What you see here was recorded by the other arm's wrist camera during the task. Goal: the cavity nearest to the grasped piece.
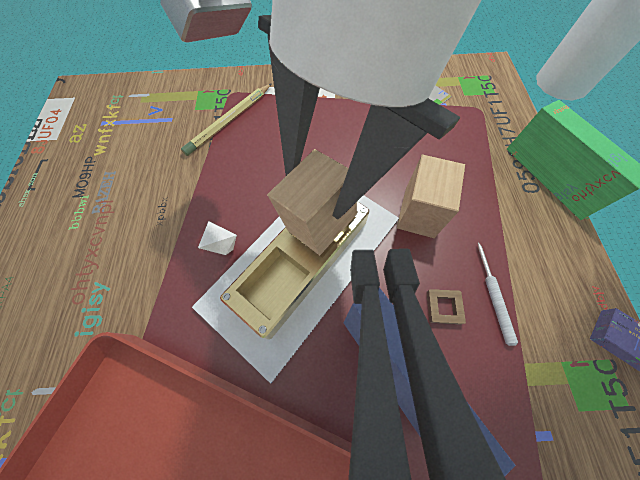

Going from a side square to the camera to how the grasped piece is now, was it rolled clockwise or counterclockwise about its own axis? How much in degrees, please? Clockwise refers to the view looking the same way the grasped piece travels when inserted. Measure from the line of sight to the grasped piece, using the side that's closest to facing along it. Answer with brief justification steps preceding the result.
Across its lower end, its midline runs from (304, 242) to (340, 203)
Square to the camera, that would run from (296, 230) to (349, 214)
So it's rolled about 34° counterclockwise
=> 34 degrees counterclockwise
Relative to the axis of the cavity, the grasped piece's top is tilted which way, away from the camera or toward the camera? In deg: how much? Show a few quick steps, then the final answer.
If it were straight, the grasped piece would be seen about 27° from end-on
It's seen about 31° from end-on
Its top leans 31 - 27 = 4° away from the camera, so its lower end points toward the camera
=> 4 degrees away
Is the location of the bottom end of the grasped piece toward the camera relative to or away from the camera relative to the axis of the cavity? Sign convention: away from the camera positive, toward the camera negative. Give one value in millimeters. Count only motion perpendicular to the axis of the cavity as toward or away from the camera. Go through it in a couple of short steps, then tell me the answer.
Lower end at (322, 222), cavity at (323, 224)
Gap along the axis ≈ 10.8 mm
Pushed straight in, it lands at (322, 228)
Its miss has a component of 3.2 px toward the camera
Scale that way ≈ 0.99 px/mm
Offset = 3.2 / 0.99 = 3.2 mm
=> -3.2
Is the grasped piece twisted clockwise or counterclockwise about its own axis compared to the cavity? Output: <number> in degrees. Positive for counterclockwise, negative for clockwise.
-3
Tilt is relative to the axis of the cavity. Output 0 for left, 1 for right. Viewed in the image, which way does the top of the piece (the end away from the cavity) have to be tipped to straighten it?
1
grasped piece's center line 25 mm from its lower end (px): (317, 207)
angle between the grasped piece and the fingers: 25 degrees
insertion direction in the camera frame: [0.02, 0.39, 0.92]
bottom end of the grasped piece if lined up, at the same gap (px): (323, 219)
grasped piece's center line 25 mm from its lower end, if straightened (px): (322, 208)
